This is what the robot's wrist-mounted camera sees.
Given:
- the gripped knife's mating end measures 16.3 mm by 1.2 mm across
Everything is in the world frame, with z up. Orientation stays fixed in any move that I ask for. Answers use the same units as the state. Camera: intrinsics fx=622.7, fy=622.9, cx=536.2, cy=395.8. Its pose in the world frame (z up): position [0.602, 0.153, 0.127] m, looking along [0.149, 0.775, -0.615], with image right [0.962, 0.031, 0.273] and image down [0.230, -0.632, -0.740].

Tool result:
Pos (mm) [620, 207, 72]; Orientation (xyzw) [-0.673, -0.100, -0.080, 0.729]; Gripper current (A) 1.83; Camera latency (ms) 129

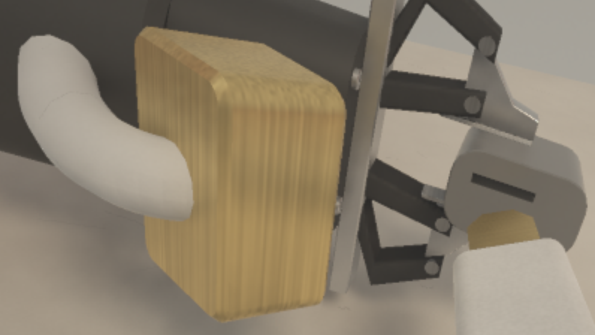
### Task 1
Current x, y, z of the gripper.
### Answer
[620, 207, 72]
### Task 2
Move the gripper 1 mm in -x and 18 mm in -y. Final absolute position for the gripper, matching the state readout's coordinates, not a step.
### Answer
[619, 189, 72]
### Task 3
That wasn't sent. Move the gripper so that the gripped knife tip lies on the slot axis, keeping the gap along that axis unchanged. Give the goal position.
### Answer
[620, 207, 74]
